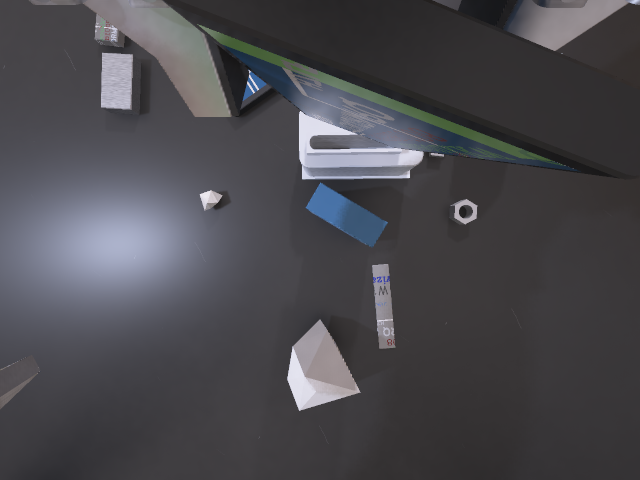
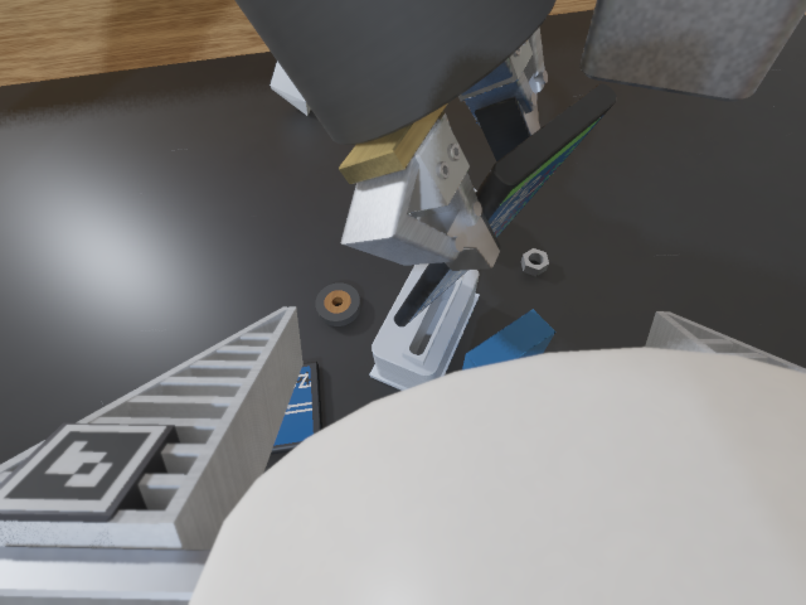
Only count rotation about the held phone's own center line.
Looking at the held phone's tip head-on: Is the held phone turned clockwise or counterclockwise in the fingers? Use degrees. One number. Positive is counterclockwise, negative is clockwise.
19
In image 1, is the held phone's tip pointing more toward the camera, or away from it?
away
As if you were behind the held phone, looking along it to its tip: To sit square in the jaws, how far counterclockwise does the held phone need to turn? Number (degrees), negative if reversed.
19
